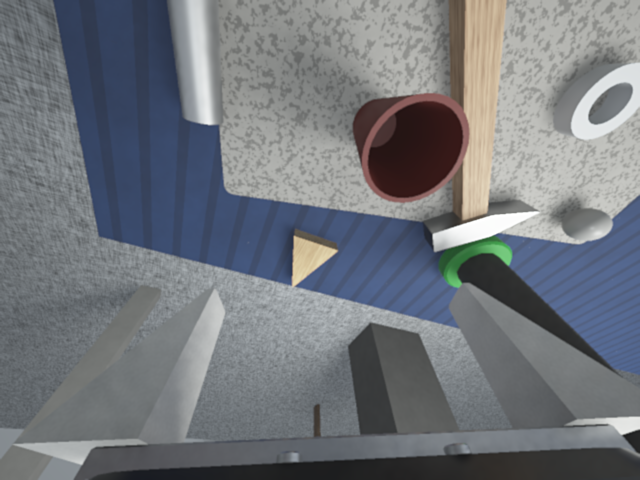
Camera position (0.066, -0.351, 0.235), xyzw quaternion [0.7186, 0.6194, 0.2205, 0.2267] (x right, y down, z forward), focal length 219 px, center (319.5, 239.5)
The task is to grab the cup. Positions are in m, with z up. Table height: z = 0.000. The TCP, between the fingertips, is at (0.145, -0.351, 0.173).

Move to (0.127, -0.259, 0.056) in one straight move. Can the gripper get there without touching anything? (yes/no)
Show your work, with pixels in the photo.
Path of the gripper's tip: (339, 297) to (436, 150)
Height above the table: 0.173 m to 0.056 m
After 0.123 m, a finger hits the cup at (362, 162).
Answer: no

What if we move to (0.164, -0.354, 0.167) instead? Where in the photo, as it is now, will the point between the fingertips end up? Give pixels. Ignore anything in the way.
(334, 312)

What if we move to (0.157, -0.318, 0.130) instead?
(386, 247)
